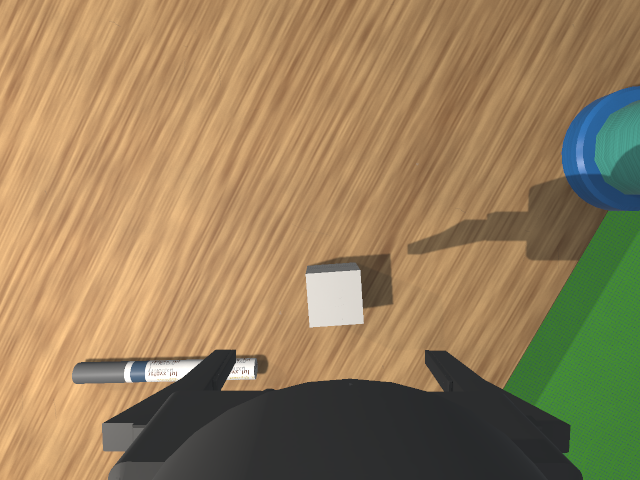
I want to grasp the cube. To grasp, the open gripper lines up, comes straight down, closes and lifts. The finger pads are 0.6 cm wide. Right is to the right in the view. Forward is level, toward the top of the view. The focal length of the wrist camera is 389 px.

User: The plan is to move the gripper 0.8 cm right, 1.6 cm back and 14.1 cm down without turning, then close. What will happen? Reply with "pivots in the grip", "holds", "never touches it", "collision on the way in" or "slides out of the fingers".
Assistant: holds
